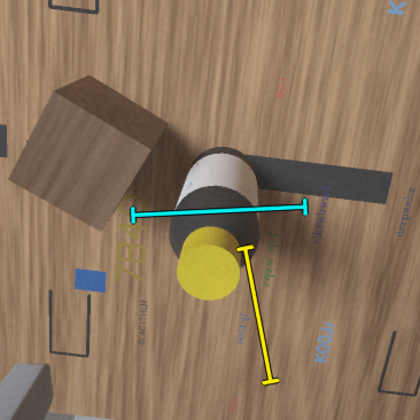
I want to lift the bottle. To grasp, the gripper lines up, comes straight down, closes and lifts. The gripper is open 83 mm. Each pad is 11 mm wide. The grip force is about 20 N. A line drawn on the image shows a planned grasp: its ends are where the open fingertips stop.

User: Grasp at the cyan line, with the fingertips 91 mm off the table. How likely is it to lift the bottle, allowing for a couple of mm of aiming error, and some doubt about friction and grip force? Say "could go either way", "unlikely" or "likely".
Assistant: unlikely
